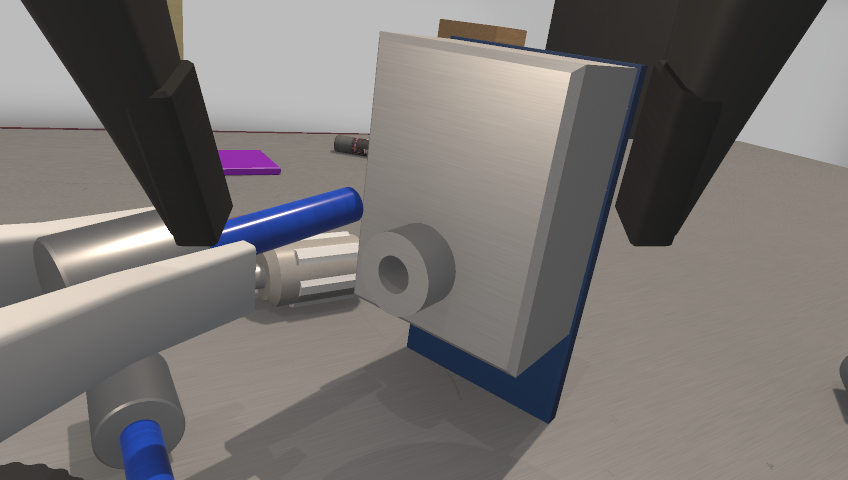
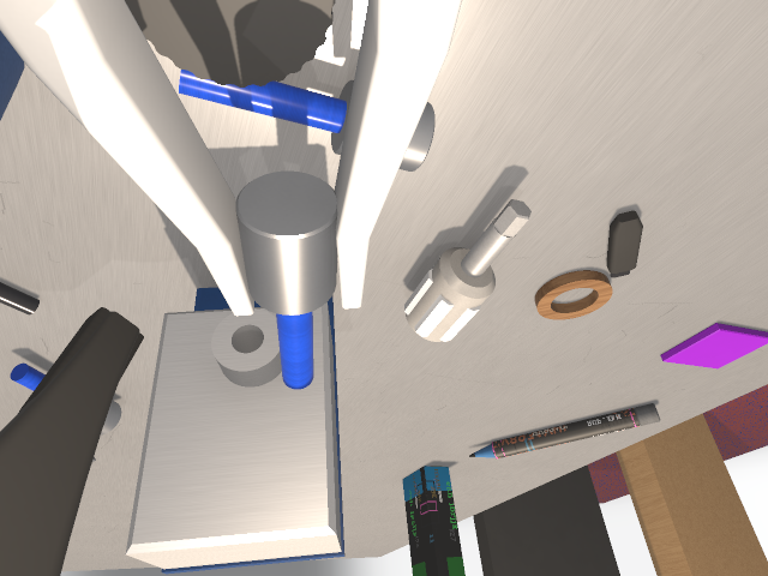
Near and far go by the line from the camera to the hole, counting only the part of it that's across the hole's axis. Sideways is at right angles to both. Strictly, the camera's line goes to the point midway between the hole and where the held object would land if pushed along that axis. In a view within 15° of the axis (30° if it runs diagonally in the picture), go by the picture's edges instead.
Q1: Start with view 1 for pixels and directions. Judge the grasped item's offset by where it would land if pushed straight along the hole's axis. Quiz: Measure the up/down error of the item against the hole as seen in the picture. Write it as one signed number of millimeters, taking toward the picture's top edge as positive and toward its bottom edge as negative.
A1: +19 mm
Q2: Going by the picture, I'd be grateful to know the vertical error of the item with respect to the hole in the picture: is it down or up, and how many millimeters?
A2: Up, 19 mm
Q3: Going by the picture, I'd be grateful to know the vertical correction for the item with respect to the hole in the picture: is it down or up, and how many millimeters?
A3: Down, 19 mm
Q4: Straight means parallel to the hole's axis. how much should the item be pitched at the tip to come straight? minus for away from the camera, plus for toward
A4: -7°
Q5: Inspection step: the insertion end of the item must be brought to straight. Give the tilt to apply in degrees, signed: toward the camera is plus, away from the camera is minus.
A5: -7°
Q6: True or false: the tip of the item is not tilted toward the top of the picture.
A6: False
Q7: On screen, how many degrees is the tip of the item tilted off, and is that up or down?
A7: 3°, up
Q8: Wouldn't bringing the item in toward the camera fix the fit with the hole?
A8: Yes
